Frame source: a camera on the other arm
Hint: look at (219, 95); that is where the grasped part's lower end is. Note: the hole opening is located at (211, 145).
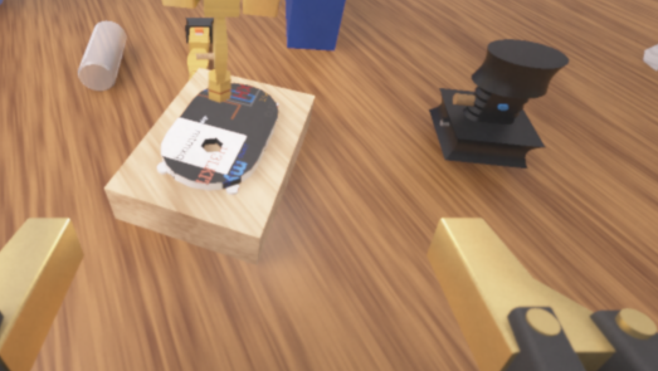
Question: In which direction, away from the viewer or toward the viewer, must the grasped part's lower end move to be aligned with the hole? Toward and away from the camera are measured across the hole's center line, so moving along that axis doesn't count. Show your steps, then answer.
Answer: Tip at (219, 95), hole at (211, 145)
Gap along the axis ≈ 26.5 mm
Pushed straight in, it lands at (220, 147)
Its miss has a component of 2.8 px toward the viewer
Scale that way ≈ 1.74 px/mm
Offset = 2.8 / 1.74 = 1.6 mm
Final answer: away

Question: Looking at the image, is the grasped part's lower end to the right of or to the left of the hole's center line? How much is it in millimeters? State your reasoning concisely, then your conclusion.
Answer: Tip at (219, 95), hole at (211, 145)
Gap along the axis ≈ 26.5 mm
Pushed straight in, it lands at (220, 147)
Its miss has a component of 8.6 px to the right
Scale that way ≈ 2.47 px/mm
Offset = 8.6 / 2.47 = 3.5 mm
Final answer: right, 3.5 mm

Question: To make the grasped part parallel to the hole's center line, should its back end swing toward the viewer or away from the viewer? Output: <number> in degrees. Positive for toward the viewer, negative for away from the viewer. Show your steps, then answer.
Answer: Tip at (219, 95)
30 mm back along its center line: (220, 15)
If it were straight, that would be at (217, 14)
The difference has a component of 1.0 px toward the viewer
At about 1.61 px/mm, that's 1.0 / 1.61 = 0.6 mm
Its back end leans asin(0.6 / 30) = 1° that way, so its tip points away from the viewer
Final answer: -1

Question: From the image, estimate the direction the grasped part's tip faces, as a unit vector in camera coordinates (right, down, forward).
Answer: [-0.08, 0.67, 0.74]

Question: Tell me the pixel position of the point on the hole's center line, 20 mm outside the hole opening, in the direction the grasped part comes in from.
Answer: (210, 106)

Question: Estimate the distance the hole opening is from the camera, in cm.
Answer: 16.0 cm
